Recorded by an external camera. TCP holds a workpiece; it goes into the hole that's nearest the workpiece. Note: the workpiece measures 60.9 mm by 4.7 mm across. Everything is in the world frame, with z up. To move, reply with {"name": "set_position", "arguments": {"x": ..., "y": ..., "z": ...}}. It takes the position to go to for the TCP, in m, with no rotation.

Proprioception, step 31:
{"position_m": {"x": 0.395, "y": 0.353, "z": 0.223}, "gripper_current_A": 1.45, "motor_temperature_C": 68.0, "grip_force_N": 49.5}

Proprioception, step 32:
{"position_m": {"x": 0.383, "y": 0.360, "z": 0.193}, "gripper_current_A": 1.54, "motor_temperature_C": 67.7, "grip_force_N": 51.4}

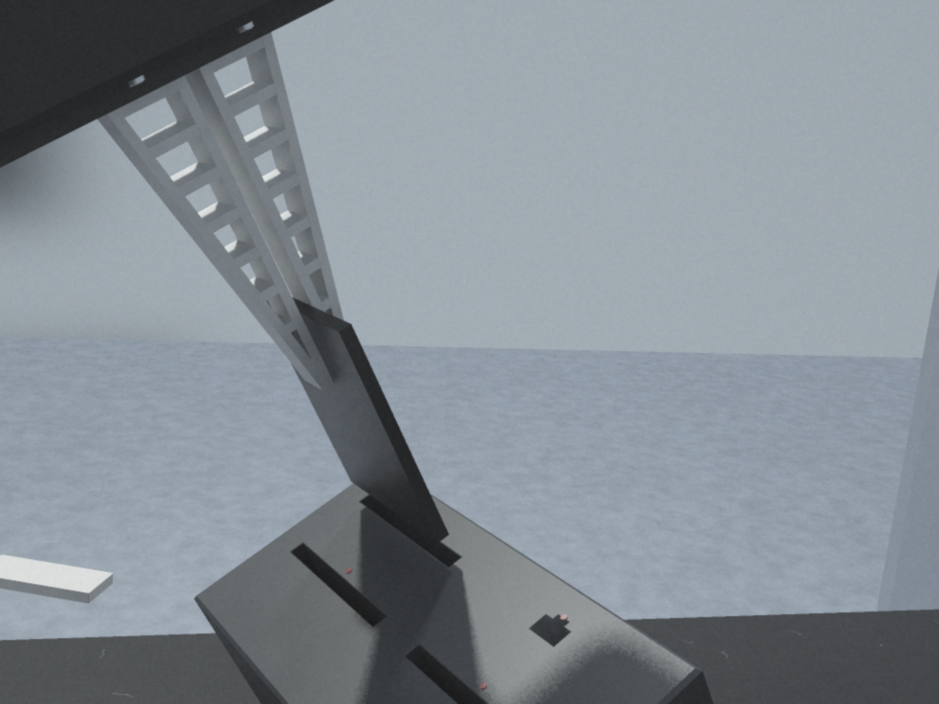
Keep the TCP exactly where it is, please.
{"name": "set_position", "arguments": {"x": 0.383, "y": 0.360, "z": 0.193}}
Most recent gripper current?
1.54 A
